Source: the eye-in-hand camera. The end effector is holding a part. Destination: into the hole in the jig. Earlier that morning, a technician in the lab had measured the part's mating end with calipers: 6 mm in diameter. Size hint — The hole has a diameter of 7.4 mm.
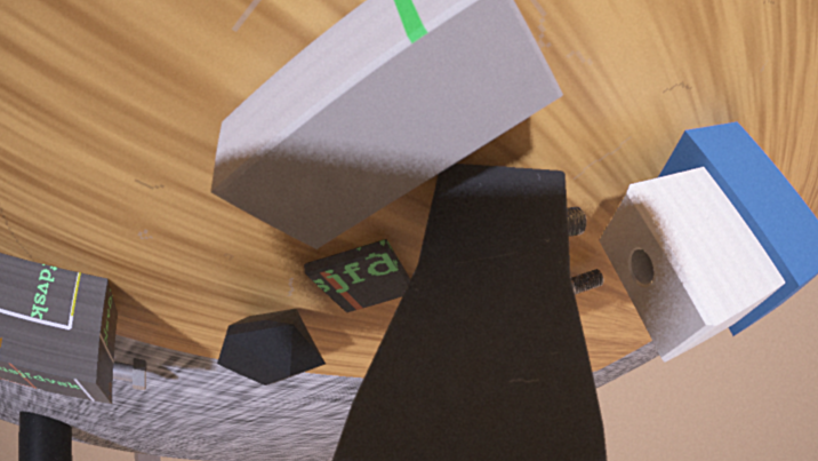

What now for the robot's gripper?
Tilt the part's back end 4° down in the image and 7° away from the camera, pivoting on its tip. Move the part 12.7 mm down in the image and 5.2 mm towards the camera. Then guide it straight in.
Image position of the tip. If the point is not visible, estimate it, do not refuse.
(578, 220)
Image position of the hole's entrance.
(640, 267)
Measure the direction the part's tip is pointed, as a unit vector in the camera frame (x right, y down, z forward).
[0.92, -0.03, 0.38]
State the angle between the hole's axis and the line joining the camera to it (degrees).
54°
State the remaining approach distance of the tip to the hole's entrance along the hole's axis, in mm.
8.1 mm
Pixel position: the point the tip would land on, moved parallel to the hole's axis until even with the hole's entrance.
(610, 212)
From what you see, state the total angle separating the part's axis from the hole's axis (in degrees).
8°
